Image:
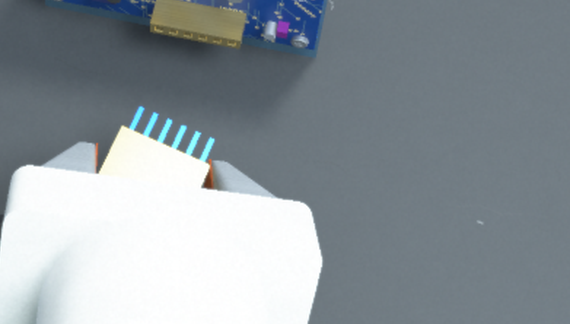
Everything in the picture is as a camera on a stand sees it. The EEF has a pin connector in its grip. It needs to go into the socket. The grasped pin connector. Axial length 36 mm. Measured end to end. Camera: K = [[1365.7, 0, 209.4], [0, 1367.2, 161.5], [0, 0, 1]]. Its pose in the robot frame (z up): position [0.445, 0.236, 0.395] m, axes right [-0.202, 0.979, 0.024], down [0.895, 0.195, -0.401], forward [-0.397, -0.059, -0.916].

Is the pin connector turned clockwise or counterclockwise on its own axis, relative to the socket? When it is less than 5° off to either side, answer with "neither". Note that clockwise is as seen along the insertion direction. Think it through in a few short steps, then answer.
Across its leading end, its midline runs from (139, 107) to (214, 140)
Matched to the socket, that would run from (139, 109) to (214, 137)
So it's rolled about 8° clockwise
=> clockwise
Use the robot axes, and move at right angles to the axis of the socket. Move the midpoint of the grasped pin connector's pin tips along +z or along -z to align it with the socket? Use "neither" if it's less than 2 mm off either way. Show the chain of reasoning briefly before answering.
Move right ≈ -0.9 mm, along [0.00, 1.00, -0.10]
Move farther from the camera ≈ 0.2 mm, along [0.00, -0.10, -1.00]
z: -0.9 × -0.1 + 0.2 × -1.0 = -0.1 mm
=> neither
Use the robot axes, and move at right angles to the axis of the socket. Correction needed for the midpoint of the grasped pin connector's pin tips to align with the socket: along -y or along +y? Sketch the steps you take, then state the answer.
Move right ≈ -0.9 mm, along [0.00, 1.00, -0.10]
Move farther from the camera ≈ 0.2 mm, along [0.00, -0.10, -1.00]
y: -0.9 × 1.0 + 0.2 × -0.1 = -0.9 mm
=> -y
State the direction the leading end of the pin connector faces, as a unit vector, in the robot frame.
[-0.98, 0.18, -0.05]
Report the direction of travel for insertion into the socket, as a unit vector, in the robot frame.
[-1.00, 0.00, 0.00]
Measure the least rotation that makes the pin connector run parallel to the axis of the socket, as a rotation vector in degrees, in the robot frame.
[0, 3, 10]
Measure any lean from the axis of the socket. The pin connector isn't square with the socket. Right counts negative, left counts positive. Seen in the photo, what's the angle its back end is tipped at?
10°
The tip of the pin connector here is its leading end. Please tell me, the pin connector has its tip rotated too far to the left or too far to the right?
Too far to the right.
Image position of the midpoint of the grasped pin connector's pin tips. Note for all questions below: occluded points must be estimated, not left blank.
(176, 123)
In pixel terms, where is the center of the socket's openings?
(195, 36)
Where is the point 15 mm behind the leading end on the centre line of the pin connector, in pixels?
(159, 161)
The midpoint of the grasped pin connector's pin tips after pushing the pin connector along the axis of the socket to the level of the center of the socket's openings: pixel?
(197, 36)
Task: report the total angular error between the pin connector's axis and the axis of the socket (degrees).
11
